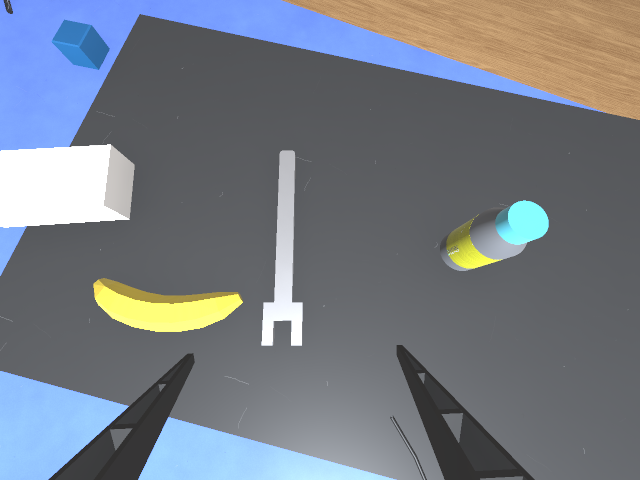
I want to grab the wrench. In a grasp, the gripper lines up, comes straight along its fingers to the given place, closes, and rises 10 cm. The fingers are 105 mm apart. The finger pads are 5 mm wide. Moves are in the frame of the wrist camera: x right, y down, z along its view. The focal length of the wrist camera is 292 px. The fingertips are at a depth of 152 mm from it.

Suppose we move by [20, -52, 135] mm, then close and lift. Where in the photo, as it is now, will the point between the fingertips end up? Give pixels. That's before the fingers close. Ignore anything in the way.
[327, 247]

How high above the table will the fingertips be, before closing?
6 mm

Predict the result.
It's held firmly, and lifts cleanly.

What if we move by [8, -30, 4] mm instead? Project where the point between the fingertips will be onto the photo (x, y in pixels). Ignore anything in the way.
[312, 294]

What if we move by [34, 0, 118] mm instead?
[343, 303]

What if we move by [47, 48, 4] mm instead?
[384, 440]

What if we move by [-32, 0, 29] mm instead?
[248, 335]

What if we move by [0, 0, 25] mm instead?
[299, 337]

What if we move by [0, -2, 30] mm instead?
[300, 331]

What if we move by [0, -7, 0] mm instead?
[296, 340]

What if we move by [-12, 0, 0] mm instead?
[273, 353]
